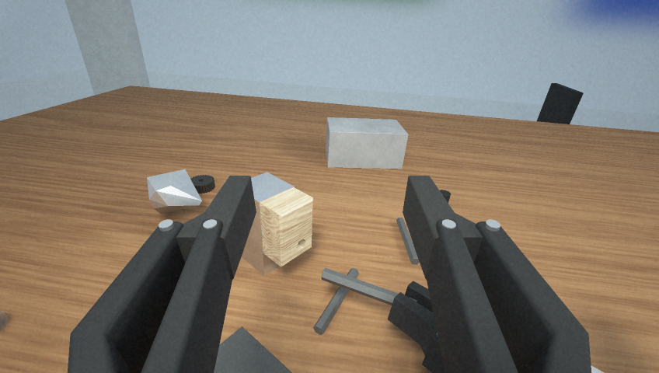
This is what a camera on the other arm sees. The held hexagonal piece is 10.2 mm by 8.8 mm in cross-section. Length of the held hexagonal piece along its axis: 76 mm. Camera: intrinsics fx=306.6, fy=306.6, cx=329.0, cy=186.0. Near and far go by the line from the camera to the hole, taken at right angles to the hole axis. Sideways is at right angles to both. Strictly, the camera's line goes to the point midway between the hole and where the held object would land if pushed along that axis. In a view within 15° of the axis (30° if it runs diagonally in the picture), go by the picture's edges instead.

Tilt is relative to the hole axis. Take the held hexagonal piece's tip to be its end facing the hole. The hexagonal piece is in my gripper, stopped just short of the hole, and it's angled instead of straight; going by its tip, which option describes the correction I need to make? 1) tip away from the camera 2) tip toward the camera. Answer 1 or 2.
1

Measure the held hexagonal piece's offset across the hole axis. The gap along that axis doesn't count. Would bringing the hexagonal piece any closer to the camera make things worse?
Yes

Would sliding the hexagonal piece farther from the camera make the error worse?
No

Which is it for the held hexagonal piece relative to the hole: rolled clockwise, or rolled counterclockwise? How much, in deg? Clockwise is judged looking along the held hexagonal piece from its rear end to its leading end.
Unclear from this view: probably between 18° clockwise and 20° counterclockwise. I'd look again from closer, or from another side.

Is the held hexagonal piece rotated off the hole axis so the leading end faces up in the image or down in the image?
Down

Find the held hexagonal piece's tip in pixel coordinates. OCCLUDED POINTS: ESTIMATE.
x=323, y=273

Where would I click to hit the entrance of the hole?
x=301, y=244

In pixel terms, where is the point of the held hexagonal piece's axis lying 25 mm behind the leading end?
x=351, y=283

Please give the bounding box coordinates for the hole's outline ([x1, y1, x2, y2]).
[296, 239, 305, 250]

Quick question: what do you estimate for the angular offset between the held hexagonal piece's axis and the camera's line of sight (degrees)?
77

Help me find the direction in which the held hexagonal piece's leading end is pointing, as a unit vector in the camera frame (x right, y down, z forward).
[-0.92, -0.25, 0.29]

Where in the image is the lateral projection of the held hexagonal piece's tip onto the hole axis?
x=332, y=265

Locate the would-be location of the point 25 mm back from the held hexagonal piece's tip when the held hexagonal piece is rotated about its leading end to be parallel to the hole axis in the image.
x=346, y=290

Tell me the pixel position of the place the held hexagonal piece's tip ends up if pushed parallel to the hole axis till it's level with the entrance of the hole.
x=291, y=251

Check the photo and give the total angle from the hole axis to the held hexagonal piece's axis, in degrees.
20
